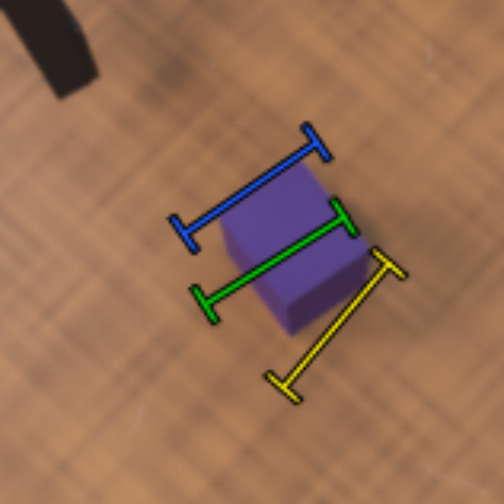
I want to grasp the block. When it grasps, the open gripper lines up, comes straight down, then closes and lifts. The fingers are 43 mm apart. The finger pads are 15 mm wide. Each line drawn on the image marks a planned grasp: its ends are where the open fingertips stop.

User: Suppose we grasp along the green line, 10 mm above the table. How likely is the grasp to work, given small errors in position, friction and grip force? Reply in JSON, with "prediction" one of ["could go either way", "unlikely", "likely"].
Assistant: {"prediction": "likely"}
